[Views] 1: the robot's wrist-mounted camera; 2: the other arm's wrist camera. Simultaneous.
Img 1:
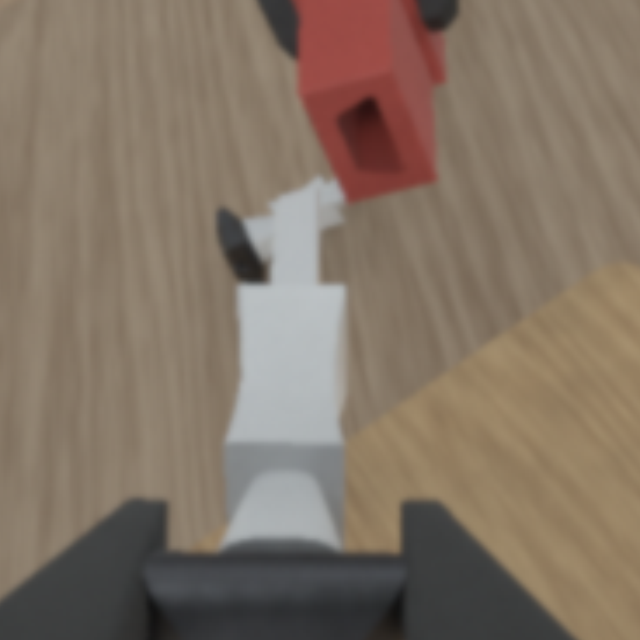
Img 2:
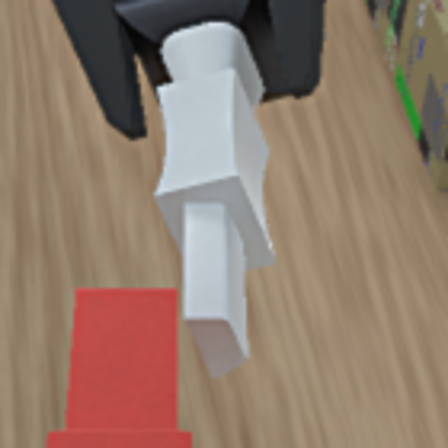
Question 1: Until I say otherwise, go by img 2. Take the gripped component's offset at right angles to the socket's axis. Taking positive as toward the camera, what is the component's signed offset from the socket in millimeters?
-5.6 mm
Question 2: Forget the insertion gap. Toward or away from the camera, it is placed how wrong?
Too far away from the camera
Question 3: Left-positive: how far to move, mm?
10.1 mm
